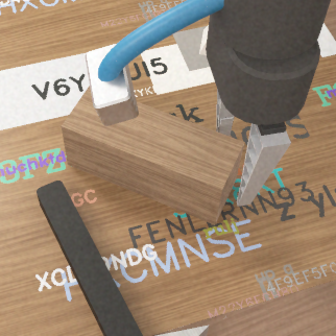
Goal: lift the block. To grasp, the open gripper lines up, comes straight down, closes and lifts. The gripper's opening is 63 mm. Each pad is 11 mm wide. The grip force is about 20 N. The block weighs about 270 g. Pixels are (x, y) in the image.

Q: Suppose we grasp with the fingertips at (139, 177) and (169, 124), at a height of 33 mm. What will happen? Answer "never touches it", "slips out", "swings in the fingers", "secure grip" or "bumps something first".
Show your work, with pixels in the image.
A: Way in: clear.
The fingers overlap it by 26 mm from their tips.
Width at the pads: 51 mm
Once gripped, the pads press on it head-on.
Weight: about 270 g
Center of mass: (152, 154), 2 mm horizontally from the middle of where it's gripped
The pads can hold that.
Answer: secure grip
